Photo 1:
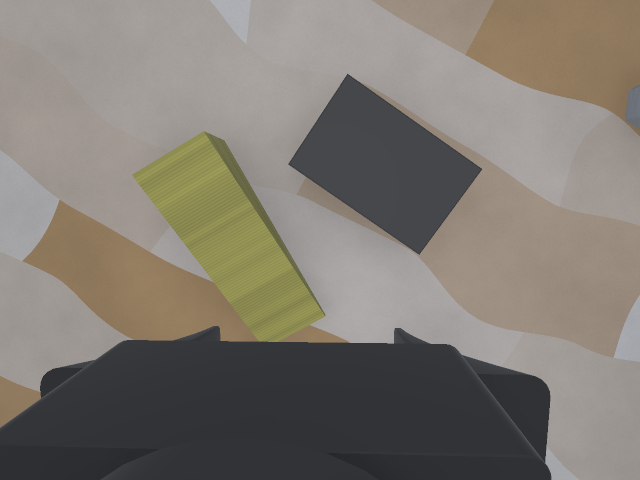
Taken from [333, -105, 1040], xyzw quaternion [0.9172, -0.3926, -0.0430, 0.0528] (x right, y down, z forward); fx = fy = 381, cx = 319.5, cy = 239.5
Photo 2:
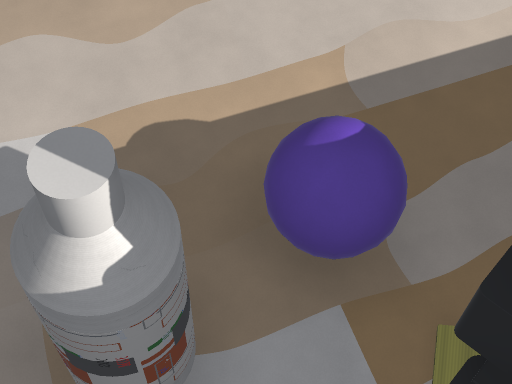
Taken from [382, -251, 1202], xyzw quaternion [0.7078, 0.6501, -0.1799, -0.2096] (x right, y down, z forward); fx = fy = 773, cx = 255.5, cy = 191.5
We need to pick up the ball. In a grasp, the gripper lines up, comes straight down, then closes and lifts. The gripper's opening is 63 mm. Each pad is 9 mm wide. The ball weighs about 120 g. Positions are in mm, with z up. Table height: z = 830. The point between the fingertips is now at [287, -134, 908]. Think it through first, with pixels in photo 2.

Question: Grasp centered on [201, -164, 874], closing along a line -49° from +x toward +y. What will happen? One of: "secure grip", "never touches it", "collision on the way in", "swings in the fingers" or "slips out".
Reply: Open fingertips: [346, 263] and [427, 183]
Their height above the table: 44 mm
Way in: clear.
The fingers overlap it by 14 mm from their tips.
They meet a corner or a slope.
That's too steep for friction to hold.
Answer: slips out
